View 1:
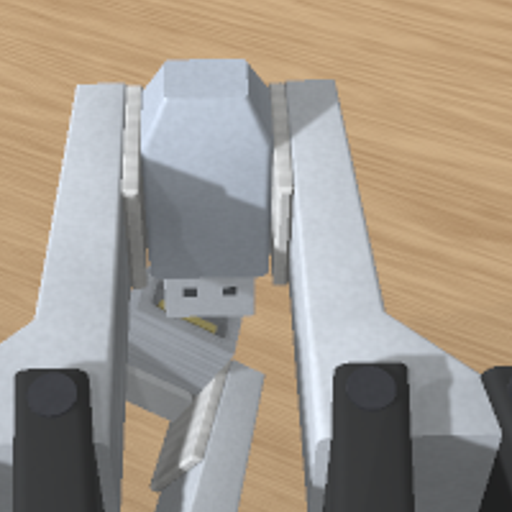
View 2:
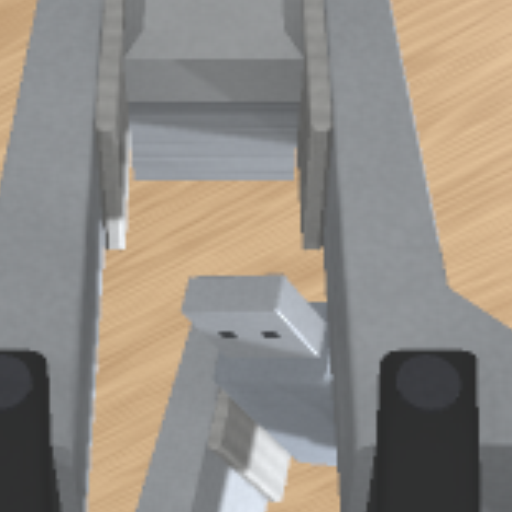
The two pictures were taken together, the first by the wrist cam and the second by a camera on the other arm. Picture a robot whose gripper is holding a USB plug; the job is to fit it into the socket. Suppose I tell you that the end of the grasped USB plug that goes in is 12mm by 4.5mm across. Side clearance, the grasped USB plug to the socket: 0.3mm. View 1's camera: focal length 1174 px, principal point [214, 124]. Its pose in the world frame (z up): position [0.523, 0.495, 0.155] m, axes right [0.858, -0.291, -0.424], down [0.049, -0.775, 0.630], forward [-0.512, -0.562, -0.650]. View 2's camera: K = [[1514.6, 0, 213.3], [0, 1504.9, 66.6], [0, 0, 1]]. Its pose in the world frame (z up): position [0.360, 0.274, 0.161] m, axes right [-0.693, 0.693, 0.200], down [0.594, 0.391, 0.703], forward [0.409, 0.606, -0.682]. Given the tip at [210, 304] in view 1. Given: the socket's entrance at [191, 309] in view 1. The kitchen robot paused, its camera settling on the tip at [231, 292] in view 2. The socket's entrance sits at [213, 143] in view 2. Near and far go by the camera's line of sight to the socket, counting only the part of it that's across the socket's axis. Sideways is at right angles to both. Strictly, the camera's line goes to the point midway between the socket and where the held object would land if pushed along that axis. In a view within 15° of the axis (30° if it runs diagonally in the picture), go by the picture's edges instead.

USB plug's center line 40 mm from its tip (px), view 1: [206, 91]
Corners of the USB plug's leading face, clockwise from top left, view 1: [166, 291], [253, 290], [254, 316], [166, 318]
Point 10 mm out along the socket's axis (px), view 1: [220, 273]
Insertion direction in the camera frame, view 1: [-0.44, 0.63, 0.65]
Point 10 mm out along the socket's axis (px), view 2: [213, 191]
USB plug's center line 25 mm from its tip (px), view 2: [320, 388]
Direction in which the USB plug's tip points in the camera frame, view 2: [-0.44, -0.57, -0.70]
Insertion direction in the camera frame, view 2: [0.00, -0.57, -0.82]
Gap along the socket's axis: 15 mm
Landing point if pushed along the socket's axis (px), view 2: [232, 228]
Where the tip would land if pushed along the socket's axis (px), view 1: [166, 356]

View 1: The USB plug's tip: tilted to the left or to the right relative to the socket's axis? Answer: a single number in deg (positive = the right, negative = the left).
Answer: 23

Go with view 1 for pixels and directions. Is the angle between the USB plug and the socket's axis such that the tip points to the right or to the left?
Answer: Right

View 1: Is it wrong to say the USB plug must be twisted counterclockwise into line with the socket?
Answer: Yes

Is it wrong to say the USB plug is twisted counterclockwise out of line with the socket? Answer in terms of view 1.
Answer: No

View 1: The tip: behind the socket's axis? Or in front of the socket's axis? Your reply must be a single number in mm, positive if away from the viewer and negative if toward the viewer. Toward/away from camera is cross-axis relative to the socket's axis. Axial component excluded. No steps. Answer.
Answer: -10

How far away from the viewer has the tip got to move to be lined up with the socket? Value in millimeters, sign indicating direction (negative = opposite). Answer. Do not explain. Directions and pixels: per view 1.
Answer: 10
